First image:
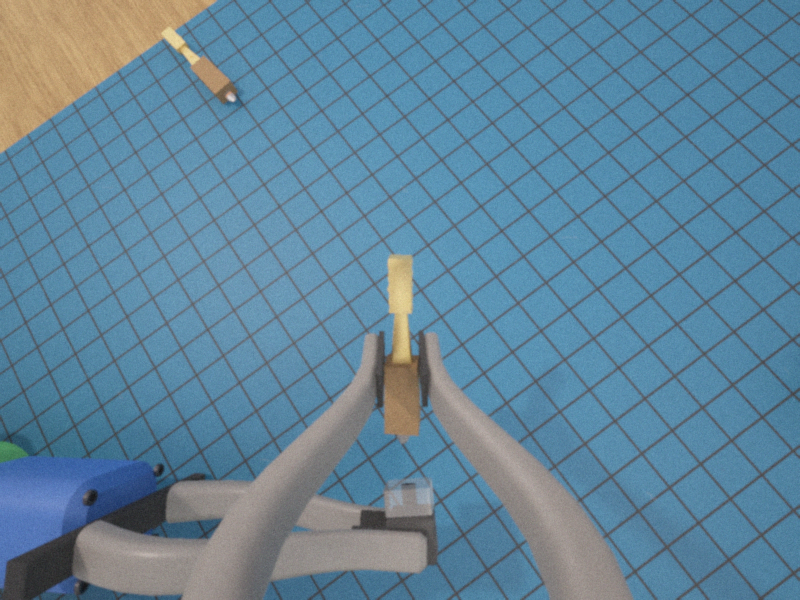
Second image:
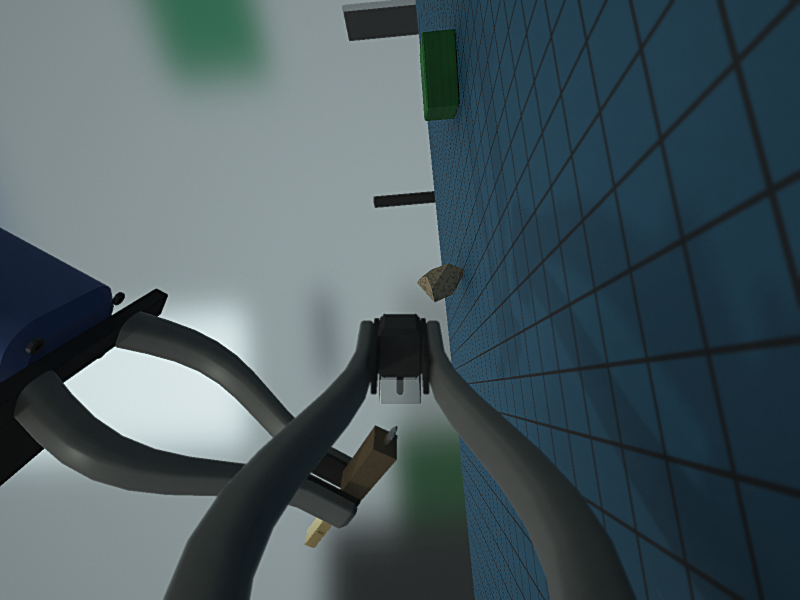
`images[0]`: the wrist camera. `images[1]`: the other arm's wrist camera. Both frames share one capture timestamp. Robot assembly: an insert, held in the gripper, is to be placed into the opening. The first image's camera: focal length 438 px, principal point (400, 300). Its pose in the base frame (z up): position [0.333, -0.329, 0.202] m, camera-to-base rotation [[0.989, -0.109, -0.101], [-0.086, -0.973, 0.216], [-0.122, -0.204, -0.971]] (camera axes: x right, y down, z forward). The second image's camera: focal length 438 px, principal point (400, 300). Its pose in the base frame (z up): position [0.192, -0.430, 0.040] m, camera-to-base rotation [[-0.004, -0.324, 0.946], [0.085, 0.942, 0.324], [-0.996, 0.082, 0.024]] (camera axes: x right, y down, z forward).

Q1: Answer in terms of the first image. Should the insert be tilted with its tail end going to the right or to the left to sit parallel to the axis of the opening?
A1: left

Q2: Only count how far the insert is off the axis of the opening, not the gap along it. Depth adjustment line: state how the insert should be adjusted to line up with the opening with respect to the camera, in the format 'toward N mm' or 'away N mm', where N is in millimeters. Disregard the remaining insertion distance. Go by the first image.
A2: away 1 mm

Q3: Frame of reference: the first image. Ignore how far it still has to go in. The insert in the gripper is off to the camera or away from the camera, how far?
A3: To the camera, 1 mm.
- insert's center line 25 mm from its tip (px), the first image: (402, 380)
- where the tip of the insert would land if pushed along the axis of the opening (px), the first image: (407, 484)
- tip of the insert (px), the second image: (396, 427)
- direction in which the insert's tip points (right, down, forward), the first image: [0.02, 0.92, 0.40]
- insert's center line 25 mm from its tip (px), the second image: (360, 474)
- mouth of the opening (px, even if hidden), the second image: (399, 391)
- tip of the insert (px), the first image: (403, 442)
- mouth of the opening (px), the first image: (408, 483)
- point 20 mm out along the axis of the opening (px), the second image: (399, 443)
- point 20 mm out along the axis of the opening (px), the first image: (402, 423)

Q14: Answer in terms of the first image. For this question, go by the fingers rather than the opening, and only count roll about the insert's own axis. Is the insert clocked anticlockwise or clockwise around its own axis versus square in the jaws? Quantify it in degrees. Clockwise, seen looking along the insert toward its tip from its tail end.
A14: 7° clockwise
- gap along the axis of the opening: 14 mm

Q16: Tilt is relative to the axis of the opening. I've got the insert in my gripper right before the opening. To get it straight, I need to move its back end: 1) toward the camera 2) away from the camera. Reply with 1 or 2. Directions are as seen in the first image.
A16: 2
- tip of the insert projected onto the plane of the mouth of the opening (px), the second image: (396, 391)
